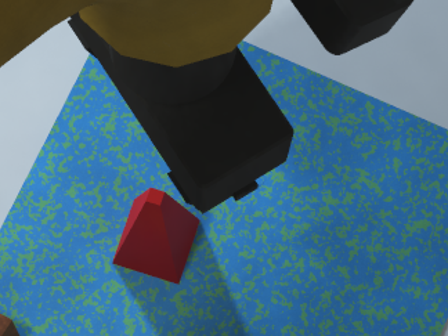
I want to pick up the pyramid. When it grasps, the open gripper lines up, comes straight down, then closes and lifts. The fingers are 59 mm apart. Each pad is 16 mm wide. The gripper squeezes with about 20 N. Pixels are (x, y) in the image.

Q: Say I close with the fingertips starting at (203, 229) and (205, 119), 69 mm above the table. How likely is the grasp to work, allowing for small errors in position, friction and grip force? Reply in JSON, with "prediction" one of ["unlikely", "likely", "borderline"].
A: {"prediction": "unlikely"}
